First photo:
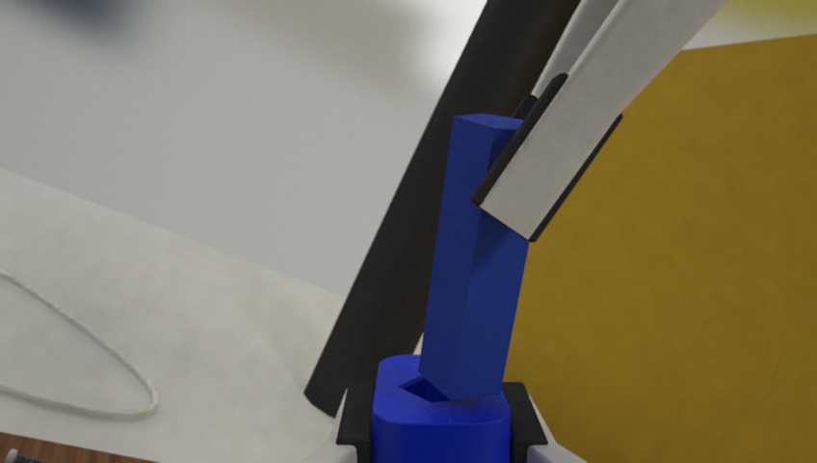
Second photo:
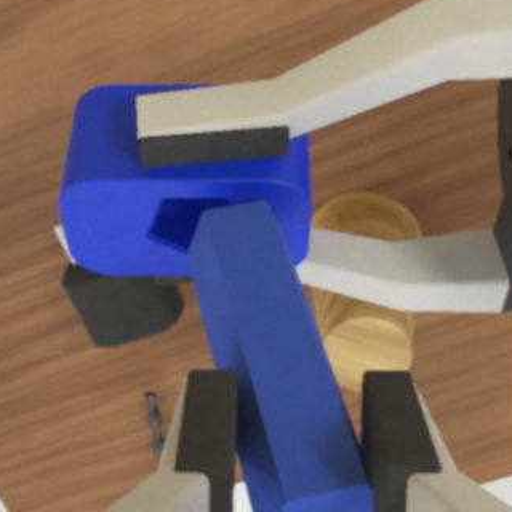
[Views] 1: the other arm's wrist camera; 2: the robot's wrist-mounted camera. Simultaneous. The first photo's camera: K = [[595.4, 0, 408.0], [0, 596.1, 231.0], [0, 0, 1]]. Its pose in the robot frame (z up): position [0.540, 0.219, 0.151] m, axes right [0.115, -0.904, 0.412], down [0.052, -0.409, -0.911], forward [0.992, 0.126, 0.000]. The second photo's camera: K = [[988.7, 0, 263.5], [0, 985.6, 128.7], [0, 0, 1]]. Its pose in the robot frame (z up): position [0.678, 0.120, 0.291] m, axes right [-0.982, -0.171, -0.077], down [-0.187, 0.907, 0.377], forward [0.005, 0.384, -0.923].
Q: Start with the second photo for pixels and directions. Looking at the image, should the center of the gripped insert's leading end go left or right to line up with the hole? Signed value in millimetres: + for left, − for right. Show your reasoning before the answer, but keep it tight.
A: Tip at (235, 236), hole at (197, 227)
Gap along the axis ≈ 5.0 mm
Pushed straight in, it lands at (236, 215)
Its miss has a component of 37.9 px right
Scale that way ≈ 5.15 px/mm
Offset = 37.9 / 5.15 = 7.4 mm
So: +7.4

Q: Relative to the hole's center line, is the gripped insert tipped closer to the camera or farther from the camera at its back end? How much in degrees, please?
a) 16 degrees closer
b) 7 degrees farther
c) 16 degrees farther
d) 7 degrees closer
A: d

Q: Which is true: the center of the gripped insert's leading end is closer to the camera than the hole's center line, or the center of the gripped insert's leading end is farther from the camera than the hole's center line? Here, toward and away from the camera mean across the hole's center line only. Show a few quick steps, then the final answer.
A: The second photo: tip at (235, 236), hole at (197, 227)
The first photo: tip at (461, 376), hole at (443, 386)
Let g be the gap along the axis, d the offset away from the second photo's camera, and s the offset to the right in the second photo
s ≈ 7.4 mm
In the second photo it looks 1.4 mm out along the axis: 0.79 g + 0.61 d - 0.01 s = 1.4
In the first photo it looks 4.2 mm across the axis (right is positive): -1.0 d + 0.01 s = 4.2
Solving: g = 5.1 mm, d = -4.1 mm
So: Closer

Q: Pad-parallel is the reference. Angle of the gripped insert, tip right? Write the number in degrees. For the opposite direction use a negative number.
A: -14
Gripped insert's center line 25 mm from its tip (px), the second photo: (268, 339)
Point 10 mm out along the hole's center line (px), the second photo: (195, 269)
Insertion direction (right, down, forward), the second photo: [0.00, -0.73, 0.69]
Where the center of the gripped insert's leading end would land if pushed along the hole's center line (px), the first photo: (461, 397)
